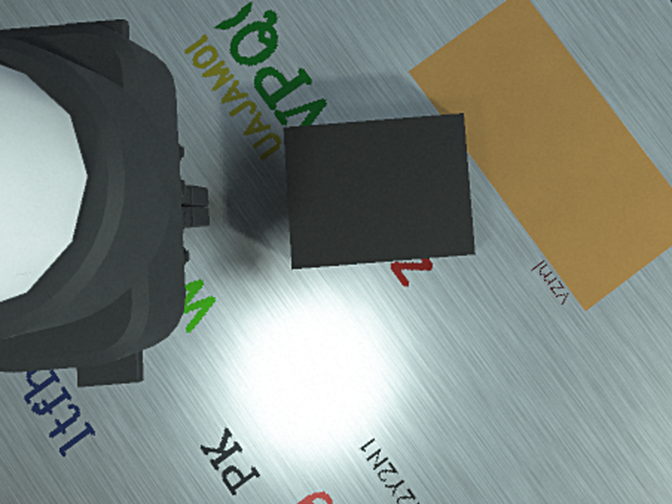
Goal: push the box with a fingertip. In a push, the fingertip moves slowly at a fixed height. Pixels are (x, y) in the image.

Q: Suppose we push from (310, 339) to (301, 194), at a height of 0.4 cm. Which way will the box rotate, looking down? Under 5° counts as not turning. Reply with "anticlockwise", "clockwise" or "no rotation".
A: clockwise
